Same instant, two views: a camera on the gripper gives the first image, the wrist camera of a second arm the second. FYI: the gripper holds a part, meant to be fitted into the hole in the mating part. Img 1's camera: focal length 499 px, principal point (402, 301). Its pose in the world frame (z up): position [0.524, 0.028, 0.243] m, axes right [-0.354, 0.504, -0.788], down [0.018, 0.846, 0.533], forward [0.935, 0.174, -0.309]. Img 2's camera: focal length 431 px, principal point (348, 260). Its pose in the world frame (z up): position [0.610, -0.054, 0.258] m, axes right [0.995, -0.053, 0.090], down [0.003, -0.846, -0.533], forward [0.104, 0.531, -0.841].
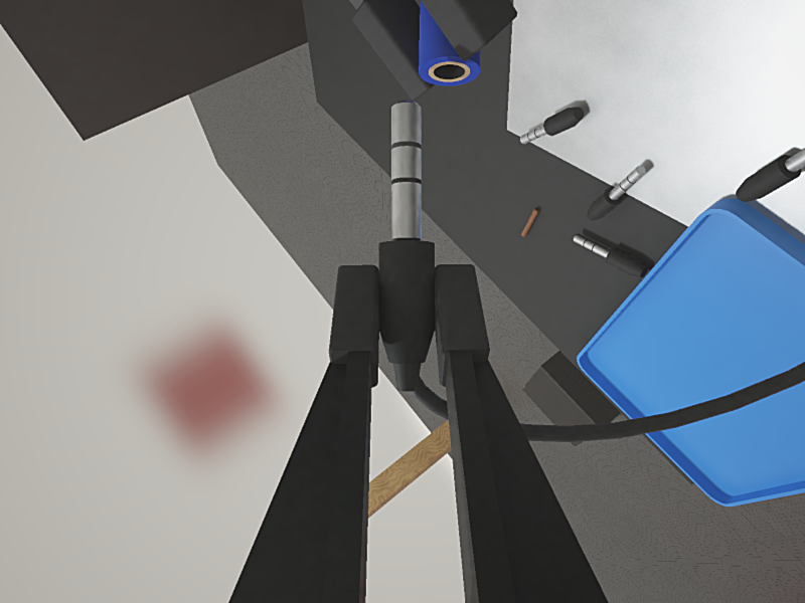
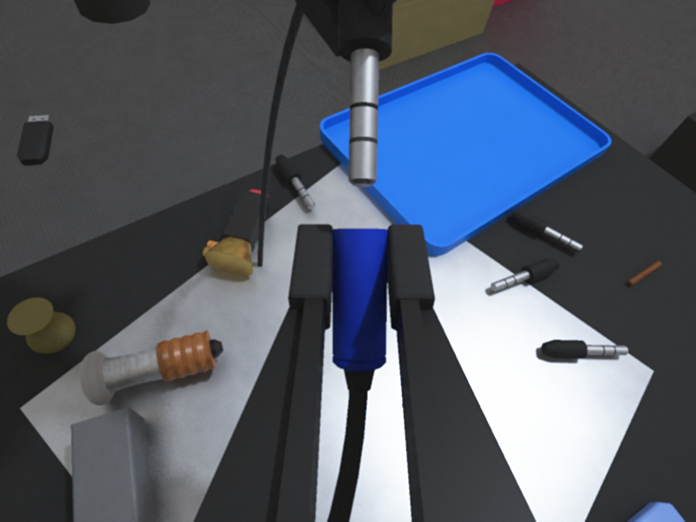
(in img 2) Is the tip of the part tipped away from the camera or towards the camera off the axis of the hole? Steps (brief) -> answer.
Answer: Tip at (362, 185)
30 mm back along its center line: (365, 51)
If it were straight, that would be at (363, 49)
The difference has a component of 2.1 px away from the camera
At about 2.07 px/mm, that's 2.1 / 2.07 = 1.0 mm
Its back end leans asin(1.0 / 30) = 2° that way, so its tip points towards the camera
Answer: towards
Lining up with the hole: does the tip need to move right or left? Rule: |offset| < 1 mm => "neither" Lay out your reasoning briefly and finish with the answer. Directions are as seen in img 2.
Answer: Tip at (362, 185), hole at (360, 229)
Gap along the axis ≈ 9.4 mm
Pushed straight in, it lands at (362, 227)
Its miss has a component of 1.9 px right
Scale that way ≈ 4.23 px/mm
Offset = 1.9 / 4.23 = 0.4 mm
Answer: neither
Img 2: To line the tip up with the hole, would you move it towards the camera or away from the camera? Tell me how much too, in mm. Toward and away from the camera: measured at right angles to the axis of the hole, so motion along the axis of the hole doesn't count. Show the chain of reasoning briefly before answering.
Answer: Img 2: tip at (362, 185), hole at (360, 229)
Img 1: tip at (406, 103), hole at (449, 72)
Let g be the gap along the axis, d the offset away from img 2's camera, and s the offset to the right in img 2
s ≈ 0.5 mm
In img 2 it looks 9.9 mm out along the axis: 1.0 g - 0.04 d = 9.9
In img 1 it looks -9.1 mm across the axis (right is positive): 0.84 d - 0.55 s = -9.1
Solving: g = 9.5 mm, d = -10.5 mm
Answer: away, 10.5 mm
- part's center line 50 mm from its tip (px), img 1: (406, 337)
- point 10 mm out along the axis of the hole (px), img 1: (448, 116)
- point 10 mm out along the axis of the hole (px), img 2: (360, 189)
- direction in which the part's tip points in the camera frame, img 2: [-0.02, 1.00, 0.00]
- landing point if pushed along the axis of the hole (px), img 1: (407, 60)
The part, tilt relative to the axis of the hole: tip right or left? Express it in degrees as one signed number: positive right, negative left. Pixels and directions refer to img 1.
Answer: -1
